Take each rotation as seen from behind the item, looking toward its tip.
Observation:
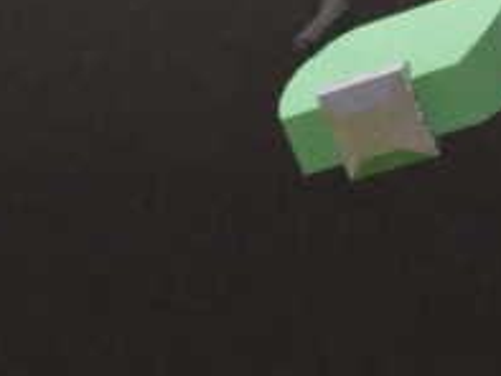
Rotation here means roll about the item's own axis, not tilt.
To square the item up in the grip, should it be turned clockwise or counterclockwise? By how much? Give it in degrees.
16° counterclockwise
